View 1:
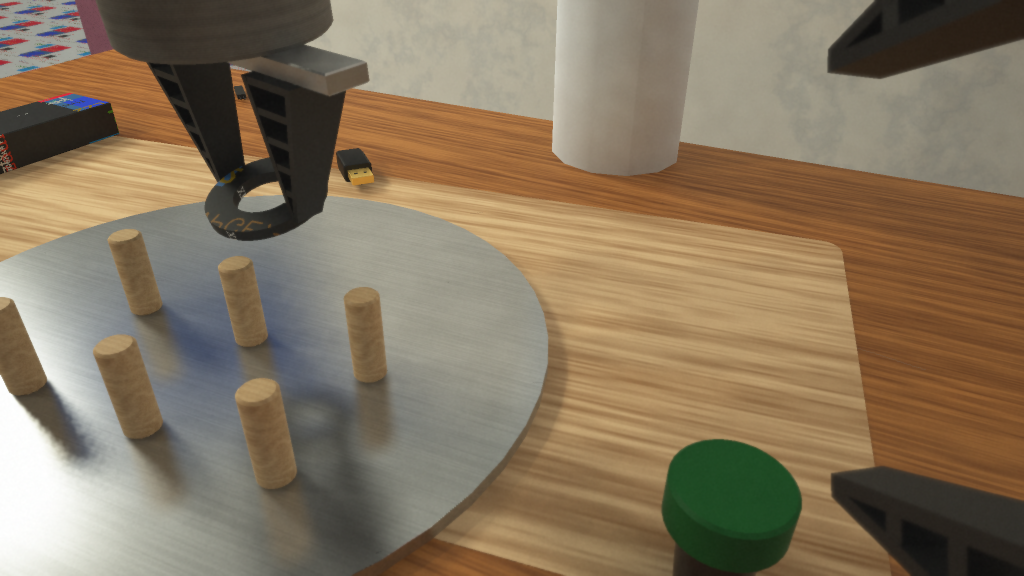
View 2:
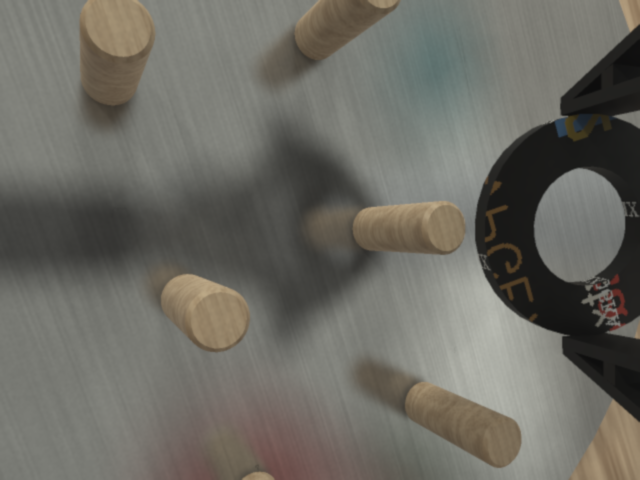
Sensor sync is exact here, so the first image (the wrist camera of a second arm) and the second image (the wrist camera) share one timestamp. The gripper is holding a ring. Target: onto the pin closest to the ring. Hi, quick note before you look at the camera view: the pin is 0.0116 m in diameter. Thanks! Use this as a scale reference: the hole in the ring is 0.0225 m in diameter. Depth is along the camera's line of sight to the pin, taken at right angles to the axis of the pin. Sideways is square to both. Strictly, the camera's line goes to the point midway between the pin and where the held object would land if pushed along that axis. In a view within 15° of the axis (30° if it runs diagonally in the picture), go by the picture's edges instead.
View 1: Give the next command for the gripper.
Swing the ring's rear end 12 degrees right and 10 degrees to the far side, pivoting on its leading end. Shift the ring 15.4 mm left and 8.3 mm to the near side. Then guide it straight on.
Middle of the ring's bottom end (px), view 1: (269, 201)
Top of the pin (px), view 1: (235, 262)
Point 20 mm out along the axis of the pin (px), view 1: (223, 211)
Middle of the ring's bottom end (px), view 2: (574, 225)
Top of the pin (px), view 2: (446, 227)
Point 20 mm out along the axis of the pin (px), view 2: (516, 226)
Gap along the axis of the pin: 17.5 mm
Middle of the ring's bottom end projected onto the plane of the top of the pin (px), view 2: (509, 226)
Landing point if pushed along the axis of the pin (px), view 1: (277, 244)
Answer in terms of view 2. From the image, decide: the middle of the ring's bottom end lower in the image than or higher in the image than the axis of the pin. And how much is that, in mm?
0.1 mm higher
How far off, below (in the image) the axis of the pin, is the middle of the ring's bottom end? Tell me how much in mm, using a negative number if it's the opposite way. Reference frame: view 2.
-0.1
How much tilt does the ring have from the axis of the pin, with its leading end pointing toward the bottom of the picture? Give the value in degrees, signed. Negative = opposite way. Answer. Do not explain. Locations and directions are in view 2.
-3
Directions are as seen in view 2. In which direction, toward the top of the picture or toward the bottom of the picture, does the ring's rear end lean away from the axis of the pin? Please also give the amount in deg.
3 degrees down
